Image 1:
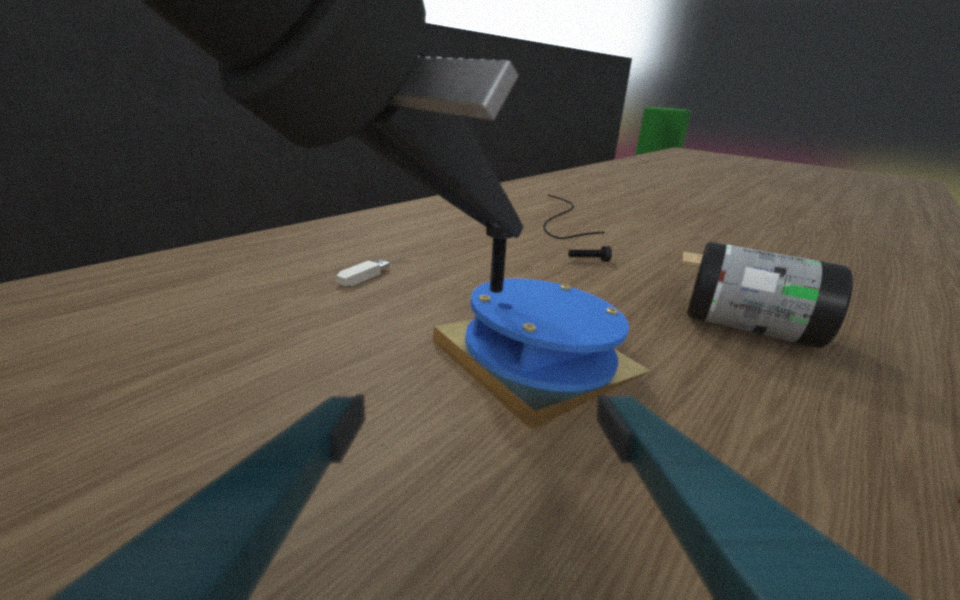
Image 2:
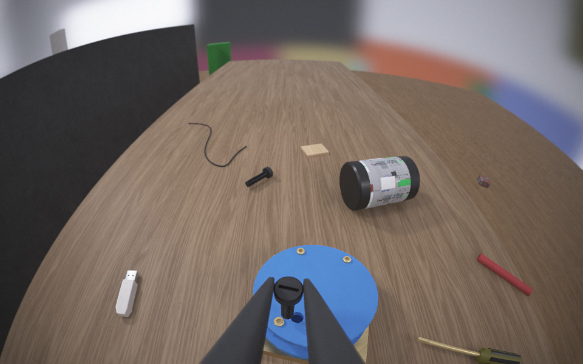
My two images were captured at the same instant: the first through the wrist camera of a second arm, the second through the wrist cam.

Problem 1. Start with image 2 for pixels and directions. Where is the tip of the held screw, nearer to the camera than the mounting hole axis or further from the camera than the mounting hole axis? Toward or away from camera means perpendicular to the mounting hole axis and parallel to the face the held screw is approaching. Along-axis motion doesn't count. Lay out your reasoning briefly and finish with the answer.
Image 2: tip at (287, 314), mounting hole at (297, 317)
Image 1: tip at (496, 290), mounting hole at (505, 306)
Let g be the gap along the axis, d the offset away from image 2's camera, and s the offset to the right in image 2
s ≈ -6.6 mm
In image 2 it looks 1.3 mm out along the axis: 0.46 g + 0.89 d + 0.04 s = 1.3
In image 1 it looks 8.1 mm out along the axis: 0.93 g + 0.29 d - 0.24 s = 8.1
Solving: g = 7.7 mm, d = -2.2 mm
So: Nearer
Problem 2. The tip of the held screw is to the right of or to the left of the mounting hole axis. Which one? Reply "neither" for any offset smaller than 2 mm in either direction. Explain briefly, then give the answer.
Tip at (287, 314), mounting hole at (297, 317)
Gap along the axis ≈ 7.7 mm
Pushed straight in, it lands at (286, 319)
Its miss has a component of 10.0 px to the left
Scale that way ≈ 1.51 px/mm
Offset = 10.0 / 1.51 = 6.6 mm
So: Left
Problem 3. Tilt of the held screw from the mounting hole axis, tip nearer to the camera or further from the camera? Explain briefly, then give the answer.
Tip at (287, 314)
30 mm back along its center line: (288, 295)
If it were straight, that would be at (288, 289)
The difference has a component of 6.3 px nearer to the camera
At about 1.51 px/mm, that's 6.3 / 1.51 = 4.2 mm
Its back end leans asin(4.2 / 30) = 8° that way, so its tip points further from the camera
So: Further
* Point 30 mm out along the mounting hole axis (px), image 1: (514, 255)
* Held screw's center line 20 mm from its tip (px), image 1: (498, 257)
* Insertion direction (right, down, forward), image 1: [-0.15, 0.91, 0.38]
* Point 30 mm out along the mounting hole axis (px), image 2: (300, 294)
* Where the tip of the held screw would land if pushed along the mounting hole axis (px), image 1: (494, 302)
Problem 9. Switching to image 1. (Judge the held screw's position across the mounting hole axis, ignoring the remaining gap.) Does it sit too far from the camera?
Yes.
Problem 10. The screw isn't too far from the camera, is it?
Yes, it is.
